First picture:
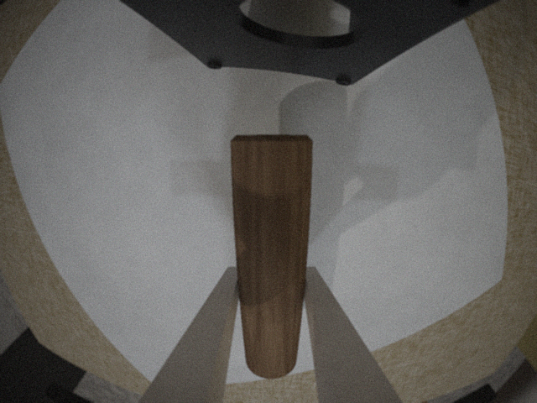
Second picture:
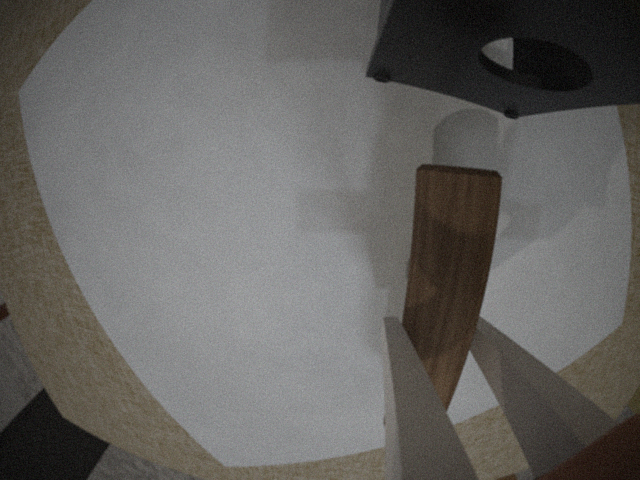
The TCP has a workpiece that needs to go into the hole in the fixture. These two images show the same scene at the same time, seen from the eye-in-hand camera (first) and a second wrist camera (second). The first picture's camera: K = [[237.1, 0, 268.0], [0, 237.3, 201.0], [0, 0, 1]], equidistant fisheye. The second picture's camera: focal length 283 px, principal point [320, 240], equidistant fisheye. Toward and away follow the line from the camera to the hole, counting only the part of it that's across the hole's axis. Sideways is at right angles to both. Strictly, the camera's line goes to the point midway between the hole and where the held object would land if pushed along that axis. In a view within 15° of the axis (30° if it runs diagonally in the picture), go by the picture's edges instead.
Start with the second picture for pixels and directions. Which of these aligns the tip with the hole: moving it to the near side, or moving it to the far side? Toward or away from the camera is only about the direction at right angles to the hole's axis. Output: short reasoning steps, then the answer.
The second picture: tip at [459, 166], hole at [535, 68]
The first picture: tip at [271, 134], hole at [299, 25]
Let g be the gap along the axis, d the offset away from the second picture's camera, and s the offset to the right in the second picture
s ≈ -19.2 mm
In the second picture it looks 34.5 mm out along the axis: 0.91 g + 0.41 d + 0.06 s = 34.5
In the first picture it looks -4.4 mm across the axis (right is positive): 0.5 d + 0.87 s = -4.4
Solving: g = 28.1 mm, d = 24.6 mm
=> Near side
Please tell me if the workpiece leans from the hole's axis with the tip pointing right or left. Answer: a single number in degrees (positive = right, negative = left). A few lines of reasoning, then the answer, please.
Tip at [459, 166]
50 mm back along its center line: [443, 304]
If it were straight, that would be at [426, 304]
The difference has a component of 15.7 px right
At about 2.61 px/mm, that's 15.7 / 2.61 = 6.0 mm
Its tail end leans asin(6.0 / 50) = 7° that way, so its tip points left
=> -7
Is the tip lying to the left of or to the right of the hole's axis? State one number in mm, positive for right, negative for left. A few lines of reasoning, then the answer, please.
Tip at [459, 166], hole at [535, 68]
Gap along the axis ≈ 27.9 mm
Pushed straight in, it lands at [469, 86]
Its miss has a component of 64.7 px left
Scale that way ≈ 3.37 px/mm
Offset = 64.7 / 3.37 = 19.2 mm
=> -19.2
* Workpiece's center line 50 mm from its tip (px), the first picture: [271, 259]
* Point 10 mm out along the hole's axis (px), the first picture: [294, 62]
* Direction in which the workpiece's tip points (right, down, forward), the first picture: [0.00, -0.96, -0.28]
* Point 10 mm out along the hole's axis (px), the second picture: [534, 105]
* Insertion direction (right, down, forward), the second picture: [0.13, -0.95, -0.29]
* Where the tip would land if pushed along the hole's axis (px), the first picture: [282, 60]
